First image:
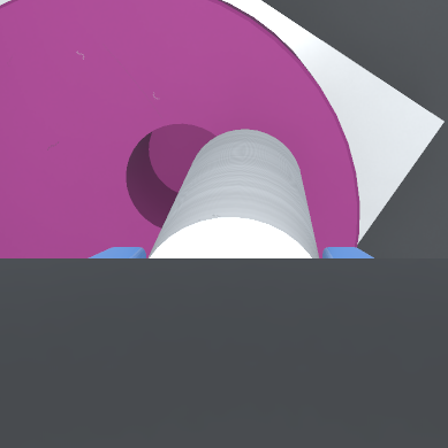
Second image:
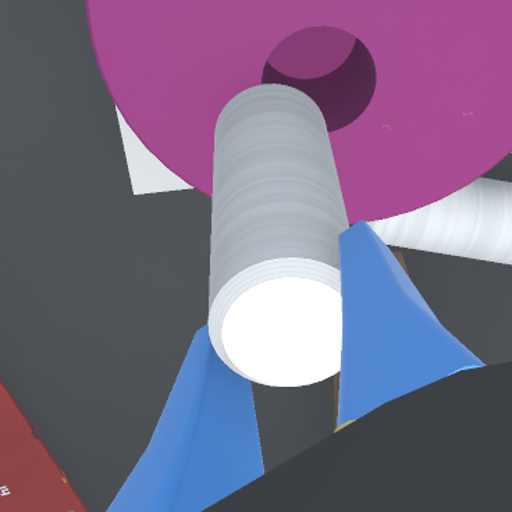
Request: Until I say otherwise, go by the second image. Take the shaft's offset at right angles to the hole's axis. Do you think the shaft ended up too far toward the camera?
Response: No

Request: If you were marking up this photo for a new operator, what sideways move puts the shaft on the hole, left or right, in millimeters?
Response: Right, 11.9 mm

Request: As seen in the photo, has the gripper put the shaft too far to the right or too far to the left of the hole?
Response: It has put it too far to the left.

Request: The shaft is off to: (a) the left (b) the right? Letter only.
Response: a
